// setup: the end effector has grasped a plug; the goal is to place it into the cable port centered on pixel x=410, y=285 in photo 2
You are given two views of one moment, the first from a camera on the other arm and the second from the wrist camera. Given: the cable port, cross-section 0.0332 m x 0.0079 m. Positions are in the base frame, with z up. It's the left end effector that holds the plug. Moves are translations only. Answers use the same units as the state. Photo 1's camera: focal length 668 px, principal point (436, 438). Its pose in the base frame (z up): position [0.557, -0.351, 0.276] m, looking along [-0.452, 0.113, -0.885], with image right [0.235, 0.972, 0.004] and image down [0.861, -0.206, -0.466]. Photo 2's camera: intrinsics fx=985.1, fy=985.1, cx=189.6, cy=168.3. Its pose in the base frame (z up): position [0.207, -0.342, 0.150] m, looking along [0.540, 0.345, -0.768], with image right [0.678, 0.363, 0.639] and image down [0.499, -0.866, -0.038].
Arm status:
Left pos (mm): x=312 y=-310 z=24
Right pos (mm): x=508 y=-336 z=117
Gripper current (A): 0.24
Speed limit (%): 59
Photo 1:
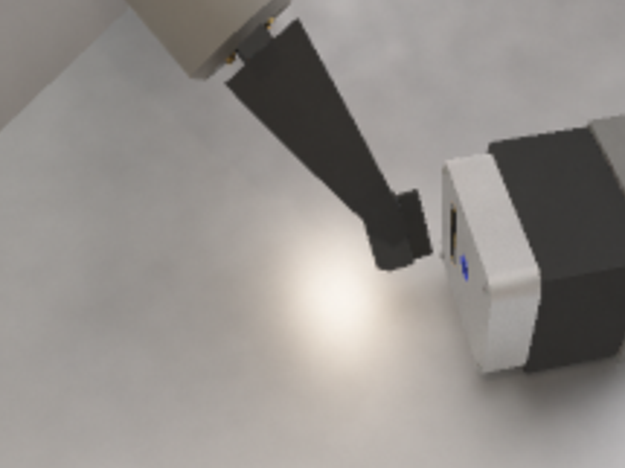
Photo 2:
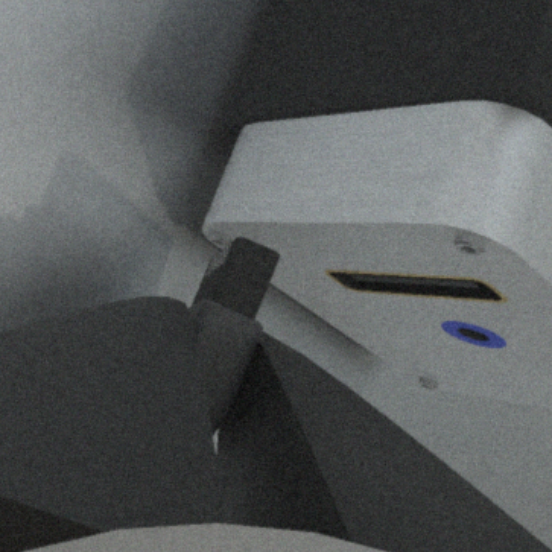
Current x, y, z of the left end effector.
x=312 y=-310 z=24
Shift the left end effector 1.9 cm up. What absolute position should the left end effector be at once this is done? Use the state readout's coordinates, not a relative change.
x=312 y=-310 z=43
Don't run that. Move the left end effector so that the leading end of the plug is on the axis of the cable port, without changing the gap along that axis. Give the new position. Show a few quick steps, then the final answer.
Now at x=312 y=-310 z=24
Move by x=25 y=0 z=14
x: 312 + 25 = 337
y: -310 + 0 = -310
z: 24 + 14 = 38
Answer: x=337 y=-310 z=38
